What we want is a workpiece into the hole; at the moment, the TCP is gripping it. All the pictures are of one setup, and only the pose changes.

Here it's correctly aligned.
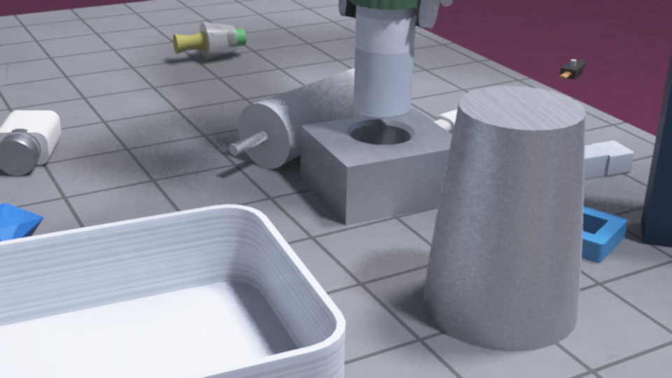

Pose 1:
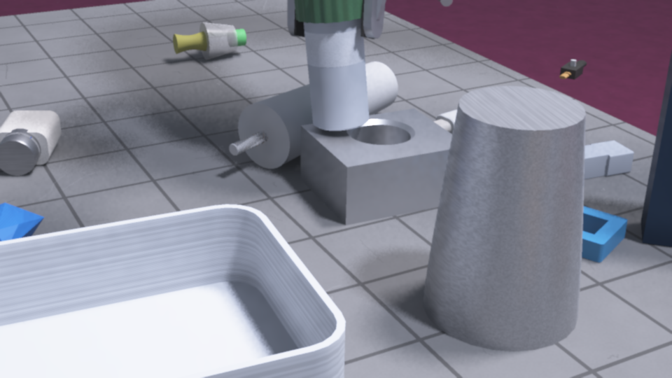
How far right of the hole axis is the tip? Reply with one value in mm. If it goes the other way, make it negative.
-18.9
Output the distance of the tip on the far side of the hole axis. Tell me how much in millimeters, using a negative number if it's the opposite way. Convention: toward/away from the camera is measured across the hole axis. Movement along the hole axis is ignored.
+3.5
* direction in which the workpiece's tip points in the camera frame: [0.08, 0.93, 0.36]
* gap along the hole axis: 2.5 mm

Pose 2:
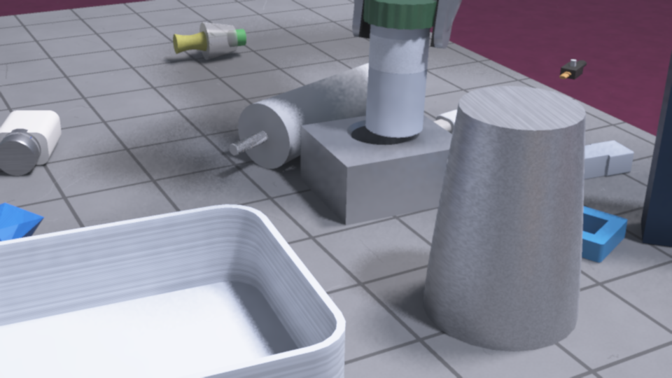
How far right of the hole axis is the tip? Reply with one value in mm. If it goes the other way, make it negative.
+6.0
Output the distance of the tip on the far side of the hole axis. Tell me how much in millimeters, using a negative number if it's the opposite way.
-1.8
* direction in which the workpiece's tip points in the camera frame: [-0.04, 0.92, 0.39]
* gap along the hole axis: 2.5 mm

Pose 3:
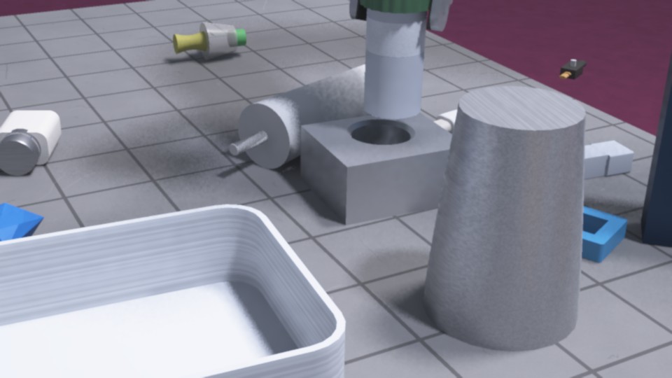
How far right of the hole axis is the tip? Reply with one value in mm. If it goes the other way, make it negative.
+4.7
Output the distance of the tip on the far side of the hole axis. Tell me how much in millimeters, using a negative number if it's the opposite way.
+2.7
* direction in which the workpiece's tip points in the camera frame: [-0.02, 0.90, 0.44]
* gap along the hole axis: 9.9 mm

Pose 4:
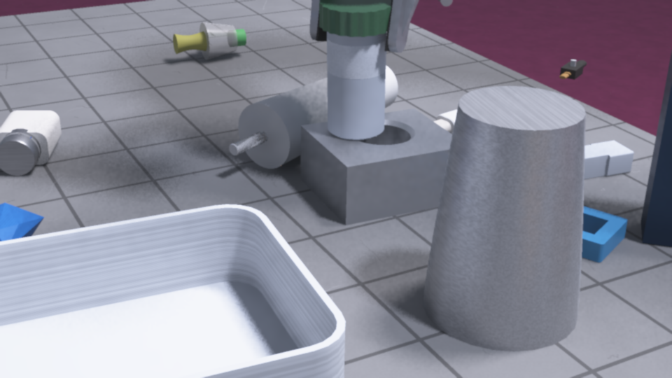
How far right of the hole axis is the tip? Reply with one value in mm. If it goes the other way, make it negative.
-11.8
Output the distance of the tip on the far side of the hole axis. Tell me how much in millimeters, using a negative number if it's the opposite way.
+0.3
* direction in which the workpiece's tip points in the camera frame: [0.00, 0.88, 0.47]
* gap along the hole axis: 0.7 mm
